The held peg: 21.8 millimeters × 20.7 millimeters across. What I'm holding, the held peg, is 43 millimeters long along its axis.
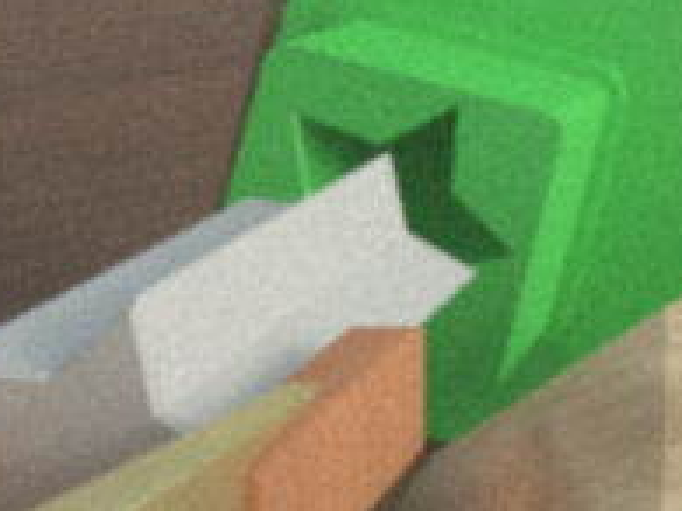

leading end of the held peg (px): (351, 270)
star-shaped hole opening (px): (381, 220)
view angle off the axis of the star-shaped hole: 24°
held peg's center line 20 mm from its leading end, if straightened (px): (250, 344)
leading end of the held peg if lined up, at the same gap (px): (287, 284)
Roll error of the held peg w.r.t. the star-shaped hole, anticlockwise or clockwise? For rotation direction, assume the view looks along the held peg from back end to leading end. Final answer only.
anticlockwise
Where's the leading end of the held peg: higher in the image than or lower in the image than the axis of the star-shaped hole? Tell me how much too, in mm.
higher, 1 mm
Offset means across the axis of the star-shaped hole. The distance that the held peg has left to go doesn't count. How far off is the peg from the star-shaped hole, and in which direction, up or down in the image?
1 mm up
